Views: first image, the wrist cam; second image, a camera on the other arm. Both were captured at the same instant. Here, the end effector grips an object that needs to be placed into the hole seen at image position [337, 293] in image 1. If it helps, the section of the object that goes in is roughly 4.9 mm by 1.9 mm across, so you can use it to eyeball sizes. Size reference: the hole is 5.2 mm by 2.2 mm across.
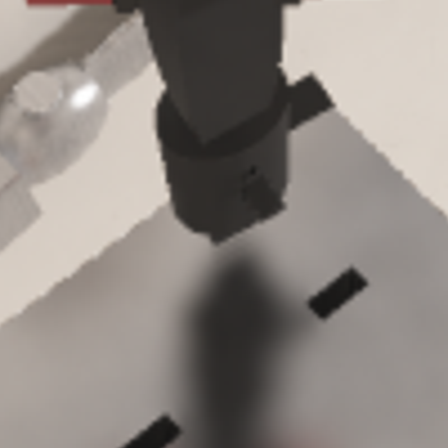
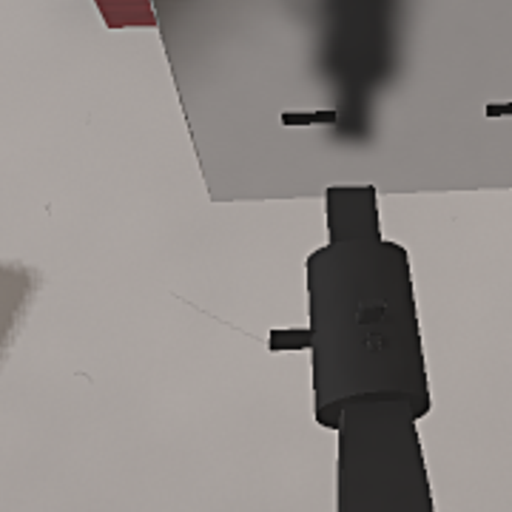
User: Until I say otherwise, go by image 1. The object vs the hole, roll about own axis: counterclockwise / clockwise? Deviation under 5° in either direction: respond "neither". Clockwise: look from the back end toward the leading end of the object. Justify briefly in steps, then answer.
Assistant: Across its leading end, its midline runs from [208, 238] to [259, 208]
Matched to the hole, that would run from [211, 242] to [256, 205]
So it's rolled about 9° clockwise
Final answer: clockwise

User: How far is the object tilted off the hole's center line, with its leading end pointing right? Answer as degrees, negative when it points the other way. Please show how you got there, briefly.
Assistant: Leading end at [234, 223]
30 mm back along its center line: [218, 65]
If it were straight, that would be at [230, 24]
The difference has a component of 10.3 px left
At about 14.32 px/mm, that's 10.3 / 14.32 = 0.7 mm
Its back end leans asin(0.7 / 30) = 1° that way, so its leading end points right
Final answer: 1

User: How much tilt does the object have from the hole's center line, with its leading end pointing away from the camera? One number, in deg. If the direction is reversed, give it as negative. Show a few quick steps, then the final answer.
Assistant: If it were straight, the object would be seen about 28° from end-on
It's seen about 21° from end-on
Its back end leans 28 - 21 = 7° towards the camera, so its leading end points away from the camera
Final answer: 7

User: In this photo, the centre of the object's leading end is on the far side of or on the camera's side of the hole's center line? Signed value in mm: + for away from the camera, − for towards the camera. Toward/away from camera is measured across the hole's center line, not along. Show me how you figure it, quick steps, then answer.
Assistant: Image 1: leading end at [234, 223], hole at [337, 293]
Image 2: leading end at [349, 191], hole at [309, 118]
Let g be the gap along the axis, d the offset away from image 1's camera, and s the offset to the right in image 1
s ≈ -8.6 mm
In image 1 it looks 5.0 mm out along the axis: 0.44 g + 0.9 d + 0.05 s = 5.0
In image 2 it looks 7.3 mm out along the axis: 0.84 g + 0.43 d - 0.32 s = 7.3
Solving: g = 3.1 mm, d = 4.5 mm
Final answer: 4.5

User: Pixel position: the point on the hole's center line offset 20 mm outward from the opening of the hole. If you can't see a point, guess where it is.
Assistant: [346, 175]

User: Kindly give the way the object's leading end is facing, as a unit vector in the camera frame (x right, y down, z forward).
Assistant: [0.02, 0.46, 0.89]

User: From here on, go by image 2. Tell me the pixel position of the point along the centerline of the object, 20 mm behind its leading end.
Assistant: [369, 375]

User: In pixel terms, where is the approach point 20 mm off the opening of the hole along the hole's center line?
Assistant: [305, 311]

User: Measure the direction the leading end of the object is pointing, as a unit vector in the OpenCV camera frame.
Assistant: [-0.14, -0.75, 0.65]

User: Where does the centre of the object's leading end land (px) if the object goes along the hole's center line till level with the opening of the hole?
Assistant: [349, 165]

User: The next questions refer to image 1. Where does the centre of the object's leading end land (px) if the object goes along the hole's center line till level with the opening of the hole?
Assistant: [234, 240]

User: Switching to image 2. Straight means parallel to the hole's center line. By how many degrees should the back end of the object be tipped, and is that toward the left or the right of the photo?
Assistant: 5°, toward the left.

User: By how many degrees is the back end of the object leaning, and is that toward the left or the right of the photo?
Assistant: 5°, toward the right.
